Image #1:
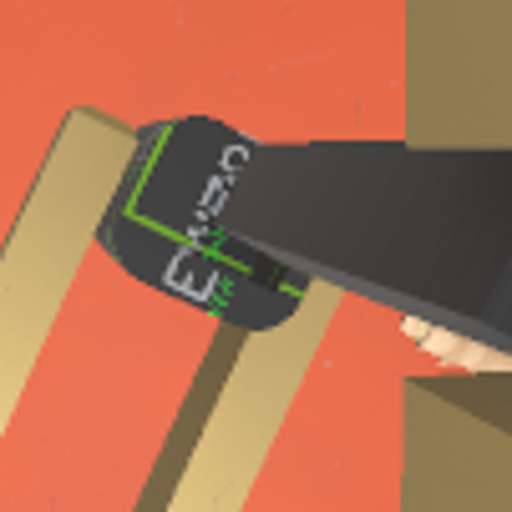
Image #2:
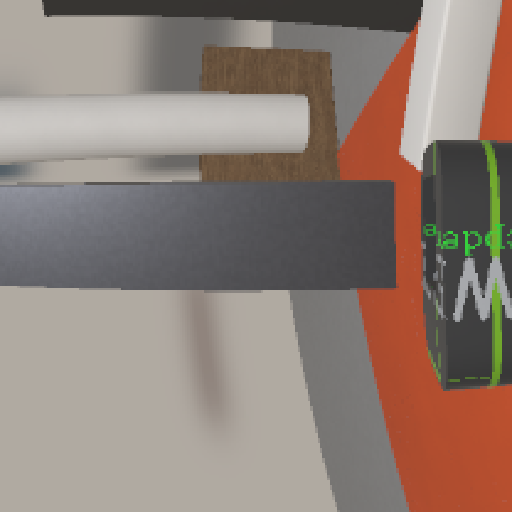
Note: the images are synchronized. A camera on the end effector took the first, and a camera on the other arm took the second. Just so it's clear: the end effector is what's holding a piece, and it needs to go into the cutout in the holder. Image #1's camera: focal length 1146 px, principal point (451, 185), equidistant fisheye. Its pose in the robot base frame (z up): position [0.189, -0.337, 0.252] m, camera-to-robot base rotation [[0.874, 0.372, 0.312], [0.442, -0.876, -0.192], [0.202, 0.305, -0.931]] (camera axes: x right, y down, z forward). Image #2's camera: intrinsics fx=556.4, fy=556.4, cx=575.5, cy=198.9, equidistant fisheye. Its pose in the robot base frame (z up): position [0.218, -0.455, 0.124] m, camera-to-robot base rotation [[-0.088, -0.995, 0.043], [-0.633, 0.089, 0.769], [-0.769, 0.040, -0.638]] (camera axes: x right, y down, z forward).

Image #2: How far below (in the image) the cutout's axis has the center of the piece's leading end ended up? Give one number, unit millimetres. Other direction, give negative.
0

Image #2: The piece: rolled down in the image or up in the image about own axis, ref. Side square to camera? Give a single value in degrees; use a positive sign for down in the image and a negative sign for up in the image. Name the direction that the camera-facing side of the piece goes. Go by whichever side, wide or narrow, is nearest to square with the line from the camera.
6

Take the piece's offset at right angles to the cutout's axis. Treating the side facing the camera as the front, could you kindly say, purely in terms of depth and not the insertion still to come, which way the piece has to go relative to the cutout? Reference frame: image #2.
Toward the front

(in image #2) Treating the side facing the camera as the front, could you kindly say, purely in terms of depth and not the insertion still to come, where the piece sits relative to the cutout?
Behind it

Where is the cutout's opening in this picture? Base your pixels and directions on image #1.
(254, 230)

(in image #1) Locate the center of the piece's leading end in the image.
(274, 205)

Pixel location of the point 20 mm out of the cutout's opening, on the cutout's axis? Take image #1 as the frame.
(287, 240)

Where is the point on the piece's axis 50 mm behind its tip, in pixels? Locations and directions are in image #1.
(390, 230)

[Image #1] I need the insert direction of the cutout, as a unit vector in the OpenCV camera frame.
[-0.38, -0.03, 0.92]

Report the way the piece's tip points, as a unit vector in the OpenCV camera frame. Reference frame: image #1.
[-0.38, -0.04, 0.92]

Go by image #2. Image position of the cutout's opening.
(429, 232)

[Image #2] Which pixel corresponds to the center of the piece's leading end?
(393, 230)

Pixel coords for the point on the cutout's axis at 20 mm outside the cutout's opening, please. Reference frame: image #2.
(278, 234)

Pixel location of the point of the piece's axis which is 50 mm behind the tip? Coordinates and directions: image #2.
(68, 231)

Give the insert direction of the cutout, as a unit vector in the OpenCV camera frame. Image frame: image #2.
[0.93, -0.01, 0.36]

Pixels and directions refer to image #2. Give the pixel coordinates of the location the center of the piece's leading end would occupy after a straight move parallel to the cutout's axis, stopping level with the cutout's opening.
(426, 229)

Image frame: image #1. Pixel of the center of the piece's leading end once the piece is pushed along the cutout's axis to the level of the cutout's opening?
(267, 204)
